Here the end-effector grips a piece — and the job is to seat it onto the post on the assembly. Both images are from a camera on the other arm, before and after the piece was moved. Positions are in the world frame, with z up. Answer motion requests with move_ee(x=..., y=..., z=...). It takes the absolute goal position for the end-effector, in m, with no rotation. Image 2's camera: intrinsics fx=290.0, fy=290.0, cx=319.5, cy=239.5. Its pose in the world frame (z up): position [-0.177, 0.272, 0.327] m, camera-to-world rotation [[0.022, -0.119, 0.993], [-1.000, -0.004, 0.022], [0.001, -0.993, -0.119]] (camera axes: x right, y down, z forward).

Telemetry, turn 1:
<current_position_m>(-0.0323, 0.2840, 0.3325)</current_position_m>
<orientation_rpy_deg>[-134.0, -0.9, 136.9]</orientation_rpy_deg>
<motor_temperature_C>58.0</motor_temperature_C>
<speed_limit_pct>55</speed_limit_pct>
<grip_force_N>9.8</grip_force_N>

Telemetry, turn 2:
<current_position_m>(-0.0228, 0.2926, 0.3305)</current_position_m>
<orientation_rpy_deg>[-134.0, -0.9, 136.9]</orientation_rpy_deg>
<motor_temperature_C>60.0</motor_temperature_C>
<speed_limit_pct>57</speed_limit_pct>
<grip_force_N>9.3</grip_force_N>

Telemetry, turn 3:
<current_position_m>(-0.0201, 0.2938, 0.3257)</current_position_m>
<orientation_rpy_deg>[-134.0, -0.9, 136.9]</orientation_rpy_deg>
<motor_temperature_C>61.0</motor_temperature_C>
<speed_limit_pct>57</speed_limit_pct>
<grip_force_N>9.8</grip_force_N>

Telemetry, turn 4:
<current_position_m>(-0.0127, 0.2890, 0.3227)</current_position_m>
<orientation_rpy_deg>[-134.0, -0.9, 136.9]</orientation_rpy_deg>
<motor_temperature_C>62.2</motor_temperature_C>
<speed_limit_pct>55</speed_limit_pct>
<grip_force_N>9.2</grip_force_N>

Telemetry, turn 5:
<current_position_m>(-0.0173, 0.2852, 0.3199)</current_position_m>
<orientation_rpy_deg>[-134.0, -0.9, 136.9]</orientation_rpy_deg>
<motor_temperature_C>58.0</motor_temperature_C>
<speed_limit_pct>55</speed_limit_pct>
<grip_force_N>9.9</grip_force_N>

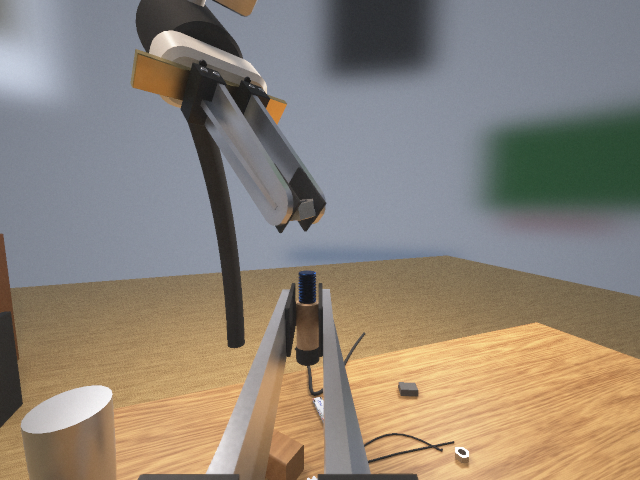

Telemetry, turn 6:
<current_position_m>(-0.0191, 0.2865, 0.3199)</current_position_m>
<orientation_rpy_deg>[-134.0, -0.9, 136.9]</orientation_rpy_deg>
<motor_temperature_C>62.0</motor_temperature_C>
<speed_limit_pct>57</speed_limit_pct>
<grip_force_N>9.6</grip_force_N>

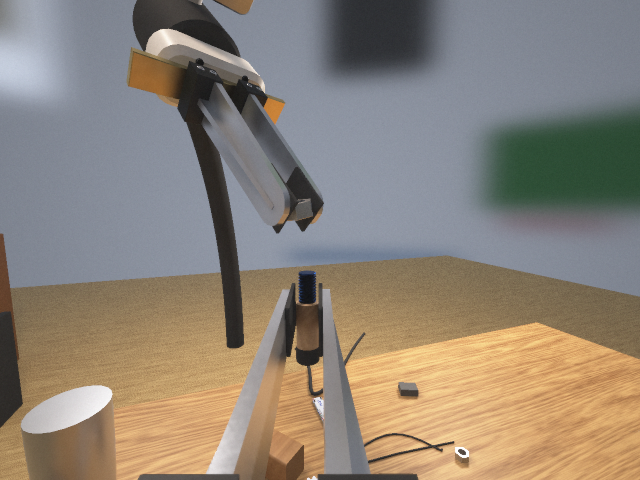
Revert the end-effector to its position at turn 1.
move_ee(x=-0.0323, y=0.2840, z=0.3325)

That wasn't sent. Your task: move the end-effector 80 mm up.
move_ee(x=-0.0191, y=0.2865, z=0.3999)
